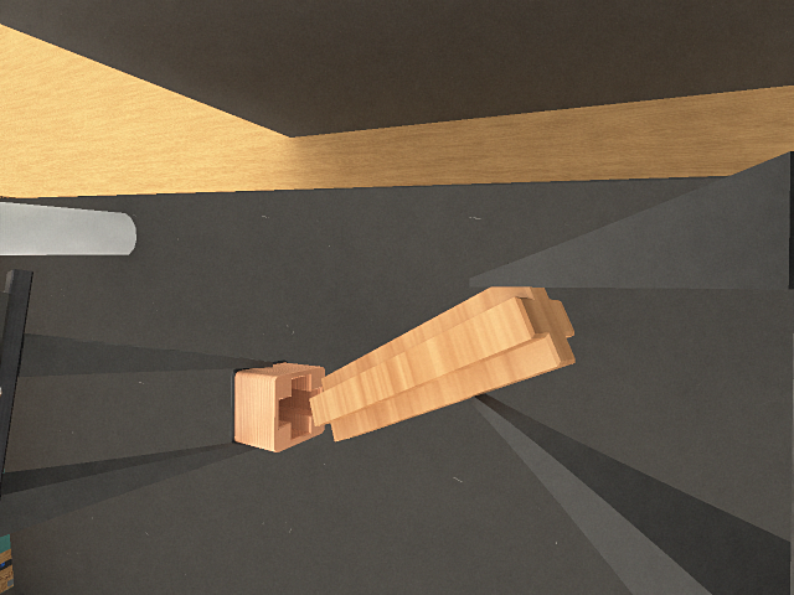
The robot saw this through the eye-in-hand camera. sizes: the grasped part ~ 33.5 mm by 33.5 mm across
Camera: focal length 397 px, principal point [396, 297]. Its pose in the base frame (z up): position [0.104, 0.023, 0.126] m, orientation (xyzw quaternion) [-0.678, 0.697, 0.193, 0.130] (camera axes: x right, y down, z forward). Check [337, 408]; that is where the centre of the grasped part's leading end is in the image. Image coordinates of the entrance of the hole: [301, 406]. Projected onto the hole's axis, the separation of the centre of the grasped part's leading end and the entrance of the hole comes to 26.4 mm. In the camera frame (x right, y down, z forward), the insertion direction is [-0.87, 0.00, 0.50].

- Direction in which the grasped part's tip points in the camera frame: [-0.65, 0.42, 0.63]
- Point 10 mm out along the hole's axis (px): [314, 409]
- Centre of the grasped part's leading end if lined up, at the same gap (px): [337, 413]
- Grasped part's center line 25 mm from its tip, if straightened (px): [376, 414]
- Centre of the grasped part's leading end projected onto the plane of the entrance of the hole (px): [301, 401]

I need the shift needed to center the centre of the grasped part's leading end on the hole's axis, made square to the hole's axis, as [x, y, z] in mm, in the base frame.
[-3.0, 0.0, -0.2]

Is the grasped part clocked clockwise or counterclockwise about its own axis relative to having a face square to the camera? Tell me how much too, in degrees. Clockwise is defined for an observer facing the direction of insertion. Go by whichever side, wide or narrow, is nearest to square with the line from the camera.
10 degrees clockwise

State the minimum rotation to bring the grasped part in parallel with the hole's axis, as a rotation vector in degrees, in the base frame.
[11, -1, -26]

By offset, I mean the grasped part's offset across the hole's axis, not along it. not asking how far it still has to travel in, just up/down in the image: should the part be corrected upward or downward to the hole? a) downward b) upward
a

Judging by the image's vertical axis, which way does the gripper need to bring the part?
Down

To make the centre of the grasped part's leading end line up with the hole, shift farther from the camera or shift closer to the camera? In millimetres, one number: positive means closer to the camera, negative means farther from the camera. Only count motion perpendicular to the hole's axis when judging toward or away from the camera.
-1.4

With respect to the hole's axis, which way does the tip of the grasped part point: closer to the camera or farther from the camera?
Farther

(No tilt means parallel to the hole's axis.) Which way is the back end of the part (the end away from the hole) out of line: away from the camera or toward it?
Toward it

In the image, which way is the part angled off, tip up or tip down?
Tip down

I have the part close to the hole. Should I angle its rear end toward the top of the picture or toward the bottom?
Bottom

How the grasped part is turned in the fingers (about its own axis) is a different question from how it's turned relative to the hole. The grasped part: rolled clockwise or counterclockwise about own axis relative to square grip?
Clockwise

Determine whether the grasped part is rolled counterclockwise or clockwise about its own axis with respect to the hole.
Clockwise
